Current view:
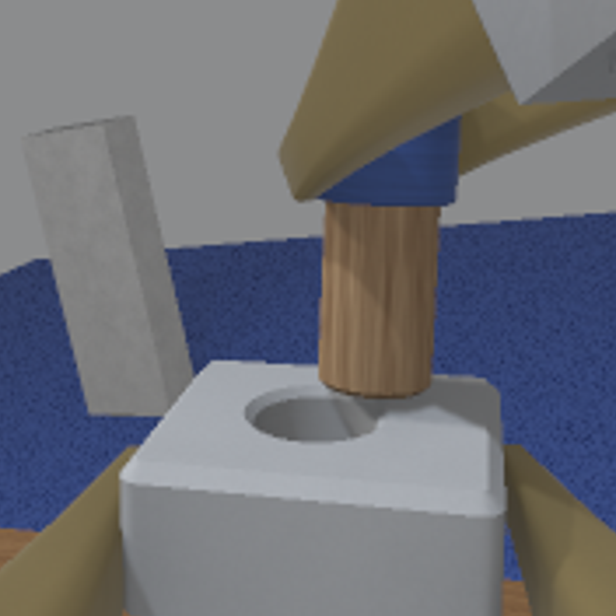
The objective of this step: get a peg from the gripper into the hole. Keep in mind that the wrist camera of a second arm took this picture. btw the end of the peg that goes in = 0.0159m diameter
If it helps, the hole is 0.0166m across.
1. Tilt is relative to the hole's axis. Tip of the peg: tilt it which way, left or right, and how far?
2° to the right

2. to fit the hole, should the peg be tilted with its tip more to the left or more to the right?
right

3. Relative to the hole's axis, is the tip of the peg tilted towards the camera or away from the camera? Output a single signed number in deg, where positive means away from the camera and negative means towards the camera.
-6

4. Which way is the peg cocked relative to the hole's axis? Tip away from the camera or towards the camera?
Towards

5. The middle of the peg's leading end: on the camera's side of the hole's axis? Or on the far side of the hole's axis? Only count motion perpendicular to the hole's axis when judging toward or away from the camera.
Far side

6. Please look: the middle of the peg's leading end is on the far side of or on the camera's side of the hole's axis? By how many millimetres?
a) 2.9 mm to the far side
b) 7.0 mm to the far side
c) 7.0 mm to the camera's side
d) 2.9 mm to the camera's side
b
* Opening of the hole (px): x=315, y=412
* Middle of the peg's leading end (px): x=374, y=384
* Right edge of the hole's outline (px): x=377, y=413
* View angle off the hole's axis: 67°
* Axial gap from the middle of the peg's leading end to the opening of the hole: 1.3 mm
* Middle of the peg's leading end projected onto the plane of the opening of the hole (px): x=374, y=393
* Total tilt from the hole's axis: 6°
